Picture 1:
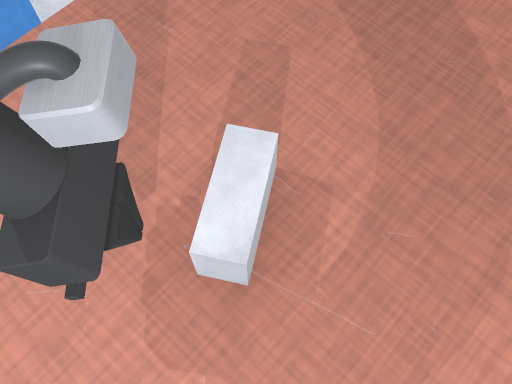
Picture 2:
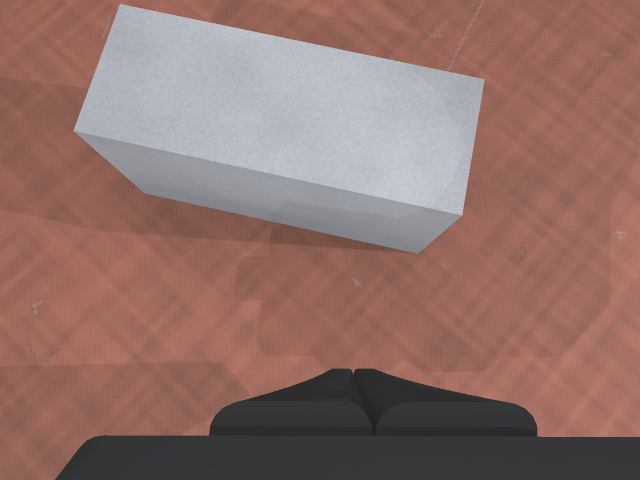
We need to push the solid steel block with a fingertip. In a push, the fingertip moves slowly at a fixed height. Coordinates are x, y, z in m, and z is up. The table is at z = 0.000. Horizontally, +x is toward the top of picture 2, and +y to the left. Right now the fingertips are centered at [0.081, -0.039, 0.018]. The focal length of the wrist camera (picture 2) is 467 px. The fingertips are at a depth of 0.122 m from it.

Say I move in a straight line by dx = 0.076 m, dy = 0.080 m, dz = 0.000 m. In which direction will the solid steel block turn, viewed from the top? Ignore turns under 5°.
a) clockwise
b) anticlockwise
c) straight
a
